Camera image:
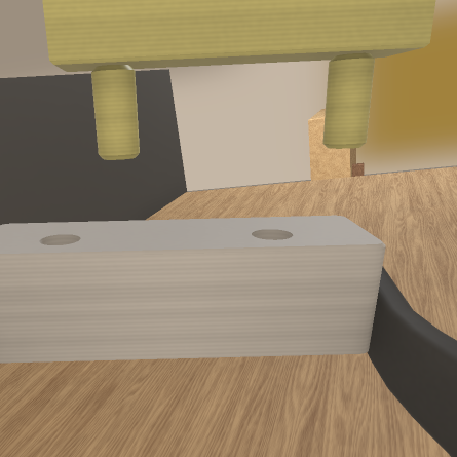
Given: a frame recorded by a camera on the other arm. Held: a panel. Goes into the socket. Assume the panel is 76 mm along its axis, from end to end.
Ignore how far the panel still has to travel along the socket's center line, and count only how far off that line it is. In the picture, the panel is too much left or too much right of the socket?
Too much right
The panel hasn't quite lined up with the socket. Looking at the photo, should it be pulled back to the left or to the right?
It should be pulled back to the left.
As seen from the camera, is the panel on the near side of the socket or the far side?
far
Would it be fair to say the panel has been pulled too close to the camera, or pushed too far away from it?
pushed
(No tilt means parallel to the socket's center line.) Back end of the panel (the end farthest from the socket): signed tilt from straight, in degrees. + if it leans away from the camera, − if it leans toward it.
2.2°
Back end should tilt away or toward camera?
toward
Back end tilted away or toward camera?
away
